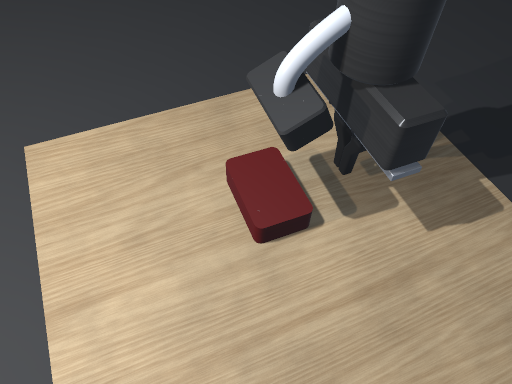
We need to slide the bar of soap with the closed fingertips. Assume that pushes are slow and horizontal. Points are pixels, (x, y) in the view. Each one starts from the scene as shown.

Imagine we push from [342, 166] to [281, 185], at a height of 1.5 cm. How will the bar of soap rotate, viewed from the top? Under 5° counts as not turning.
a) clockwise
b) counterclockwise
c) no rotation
c

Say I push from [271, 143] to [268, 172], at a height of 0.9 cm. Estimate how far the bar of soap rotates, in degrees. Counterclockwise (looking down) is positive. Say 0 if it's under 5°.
0

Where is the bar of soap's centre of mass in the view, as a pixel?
[266, 192]
